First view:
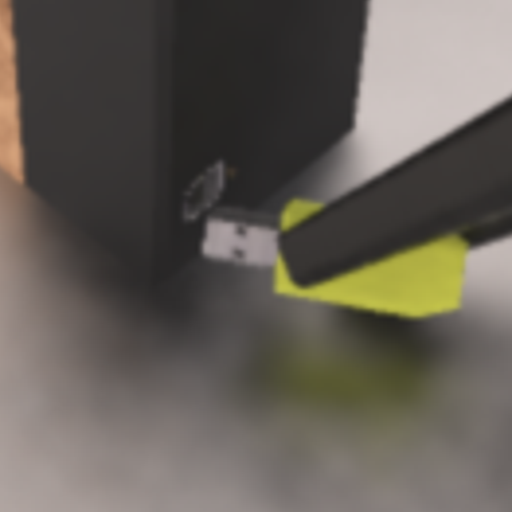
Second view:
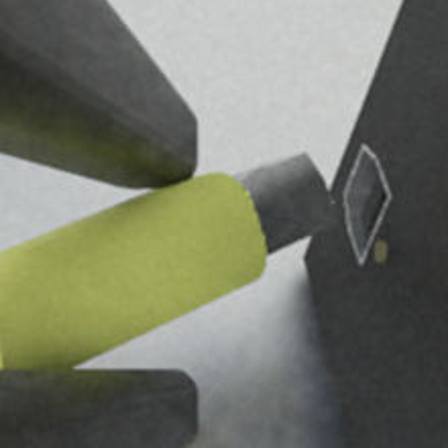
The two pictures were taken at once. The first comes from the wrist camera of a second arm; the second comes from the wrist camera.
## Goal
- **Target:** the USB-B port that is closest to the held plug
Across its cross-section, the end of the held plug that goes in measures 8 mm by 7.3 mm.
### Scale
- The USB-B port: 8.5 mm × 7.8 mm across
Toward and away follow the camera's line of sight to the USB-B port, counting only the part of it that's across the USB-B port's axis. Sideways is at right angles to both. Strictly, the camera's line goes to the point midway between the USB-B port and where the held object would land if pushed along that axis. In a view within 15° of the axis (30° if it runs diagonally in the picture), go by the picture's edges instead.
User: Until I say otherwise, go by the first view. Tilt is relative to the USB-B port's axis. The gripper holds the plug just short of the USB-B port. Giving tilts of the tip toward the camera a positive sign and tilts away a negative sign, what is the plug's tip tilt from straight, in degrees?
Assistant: +16°
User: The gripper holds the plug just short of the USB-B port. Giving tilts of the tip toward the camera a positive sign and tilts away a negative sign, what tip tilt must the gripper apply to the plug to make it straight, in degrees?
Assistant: -16°
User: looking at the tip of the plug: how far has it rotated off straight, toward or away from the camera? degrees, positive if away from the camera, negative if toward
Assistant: -16°
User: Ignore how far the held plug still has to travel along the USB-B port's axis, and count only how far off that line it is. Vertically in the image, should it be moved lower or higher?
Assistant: Higher
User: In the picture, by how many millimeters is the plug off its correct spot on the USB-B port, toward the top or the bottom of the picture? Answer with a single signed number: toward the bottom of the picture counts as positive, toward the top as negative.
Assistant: +4.5 mm
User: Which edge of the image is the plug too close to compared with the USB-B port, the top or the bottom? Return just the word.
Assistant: bottom
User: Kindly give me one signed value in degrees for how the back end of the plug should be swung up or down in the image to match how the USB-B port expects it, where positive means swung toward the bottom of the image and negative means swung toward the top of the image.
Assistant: +27°
